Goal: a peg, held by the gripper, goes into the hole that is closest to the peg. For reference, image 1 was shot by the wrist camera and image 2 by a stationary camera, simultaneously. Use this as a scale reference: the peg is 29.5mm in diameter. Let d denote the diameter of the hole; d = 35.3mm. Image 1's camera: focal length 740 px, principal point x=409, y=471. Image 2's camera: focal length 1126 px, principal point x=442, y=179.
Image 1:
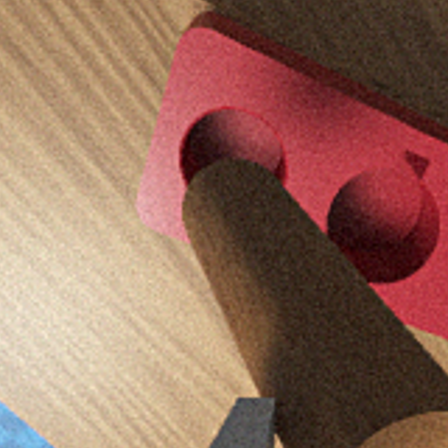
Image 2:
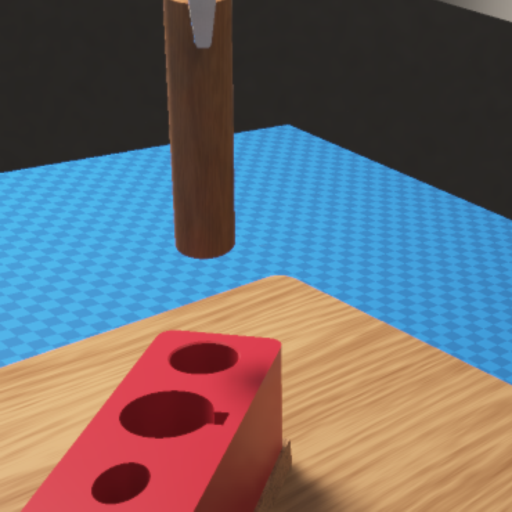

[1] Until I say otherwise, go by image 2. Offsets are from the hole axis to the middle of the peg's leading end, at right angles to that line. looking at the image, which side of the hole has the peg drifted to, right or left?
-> right
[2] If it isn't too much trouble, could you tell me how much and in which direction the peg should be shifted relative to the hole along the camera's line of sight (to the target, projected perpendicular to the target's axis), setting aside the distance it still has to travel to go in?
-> 1.7 mm away from the camera
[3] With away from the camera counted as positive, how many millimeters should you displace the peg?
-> 1.7 mm
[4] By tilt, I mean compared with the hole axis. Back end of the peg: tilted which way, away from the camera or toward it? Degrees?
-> Toward the camera, 12°
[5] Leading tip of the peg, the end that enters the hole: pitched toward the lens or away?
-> Away
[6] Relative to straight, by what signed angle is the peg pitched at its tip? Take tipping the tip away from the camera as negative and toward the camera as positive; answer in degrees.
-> -12°
